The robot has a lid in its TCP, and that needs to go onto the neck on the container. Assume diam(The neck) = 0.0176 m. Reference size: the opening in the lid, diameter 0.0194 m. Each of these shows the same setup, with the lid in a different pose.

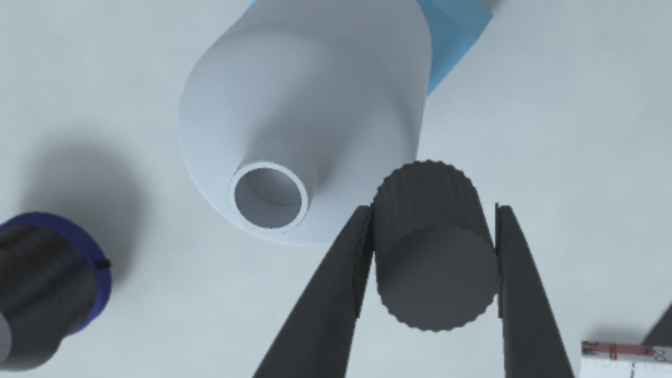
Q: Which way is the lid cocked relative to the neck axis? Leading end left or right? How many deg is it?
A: Left, 7°

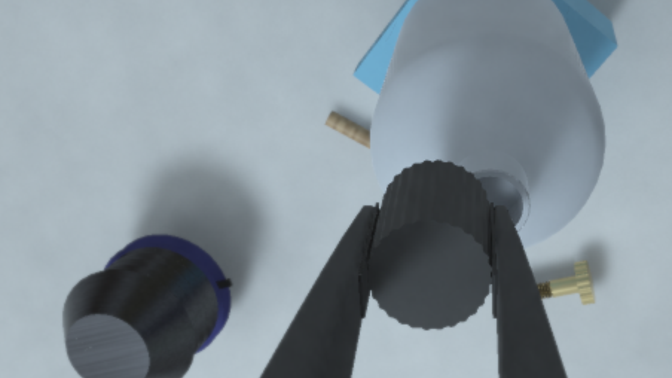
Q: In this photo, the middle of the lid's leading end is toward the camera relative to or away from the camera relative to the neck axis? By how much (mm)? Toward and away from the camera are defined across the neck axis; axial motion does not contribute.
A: Toward, 0.4 mm
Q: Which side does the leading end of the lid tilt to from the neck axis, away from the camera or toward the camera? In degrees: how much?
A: 0°
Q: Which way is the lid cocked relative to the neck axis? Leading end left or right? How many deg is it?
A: 0°

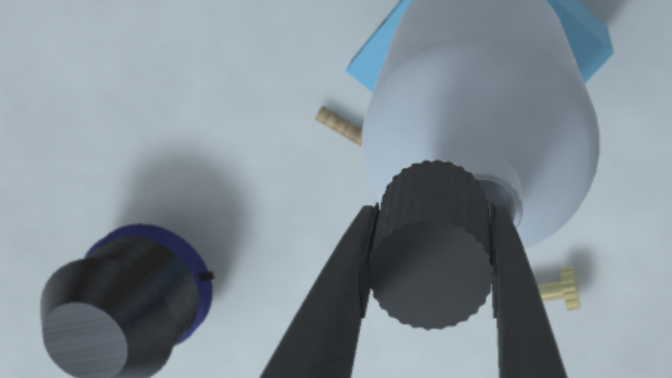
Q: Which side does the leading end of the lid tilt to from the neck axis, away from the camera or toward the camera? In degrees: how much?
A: 0°
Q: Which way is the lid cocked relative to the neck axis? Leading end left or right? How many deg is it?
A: Left, 1°

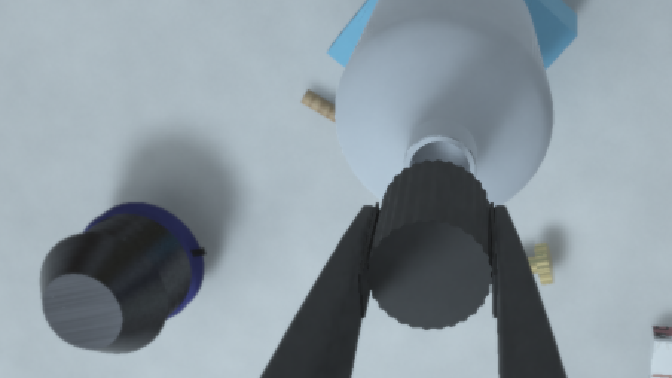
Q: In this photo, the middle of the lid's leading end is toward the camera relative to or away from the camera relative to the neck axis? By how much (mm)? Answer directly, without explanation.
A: 0.0 mm
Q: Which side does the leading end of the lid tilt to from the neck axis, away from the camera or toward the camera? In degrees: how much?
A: 0°
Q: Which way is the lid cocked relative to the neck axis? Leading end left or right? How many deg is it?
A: 0°

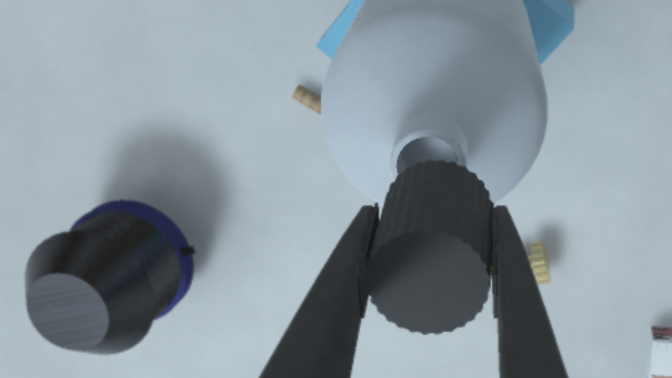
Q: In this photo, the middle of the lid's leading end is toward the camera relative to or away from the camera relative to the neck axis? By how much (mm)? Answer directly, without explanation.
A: Away, 3.2 mm
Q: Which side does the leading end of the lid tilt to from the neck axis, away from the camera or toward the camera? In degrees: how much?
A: Toward, 4°
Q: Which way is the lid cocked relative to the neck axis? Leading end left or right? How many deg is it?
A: Right, 2°

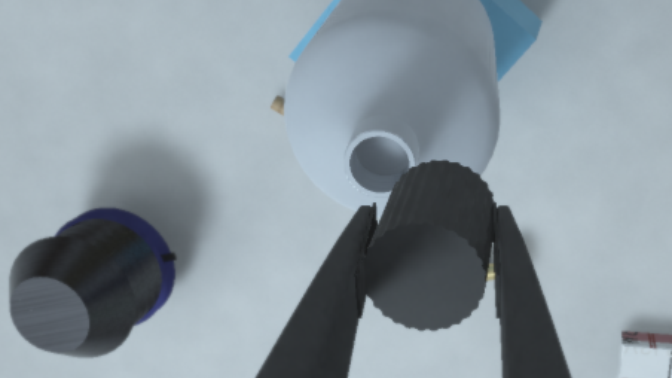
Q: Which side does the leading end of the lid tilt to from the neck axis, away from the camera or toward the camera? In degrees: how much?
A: Toward, 3°
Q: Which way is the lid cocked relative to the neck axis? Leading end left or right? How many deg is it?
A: Right, 5°

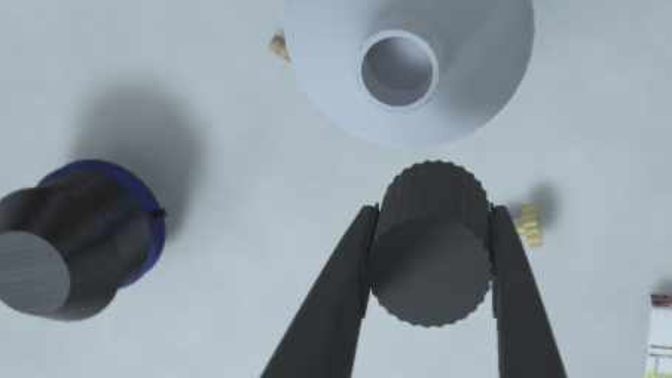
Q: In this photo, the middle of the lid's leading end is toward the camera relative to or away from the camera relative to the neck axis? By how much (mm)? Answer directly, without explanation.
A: Away, 27.7 mm
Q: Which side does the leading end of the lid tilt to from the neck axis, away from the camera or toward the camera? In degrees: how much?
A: Away, 2°
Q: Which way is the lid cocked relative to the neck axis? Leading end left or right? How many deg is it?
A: 0°

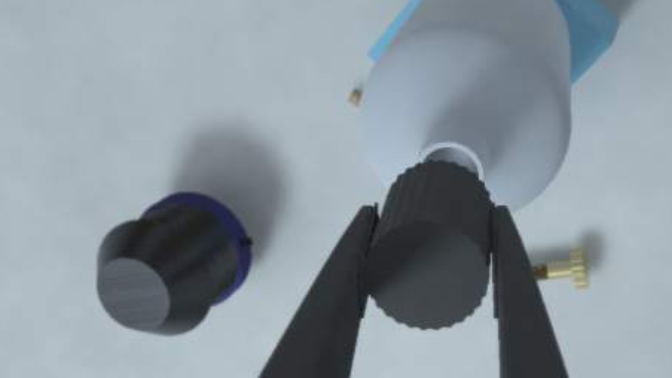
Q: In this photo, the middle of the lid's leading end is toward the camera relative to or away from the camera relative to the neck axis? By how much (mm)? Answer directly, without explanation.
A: Toward, 3.7 mm
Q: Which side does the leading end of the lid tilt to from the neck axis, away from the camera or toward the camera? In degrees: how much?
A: Away, 1°
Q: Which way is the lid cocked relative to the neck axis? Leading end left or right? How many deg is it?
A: Left, 3°
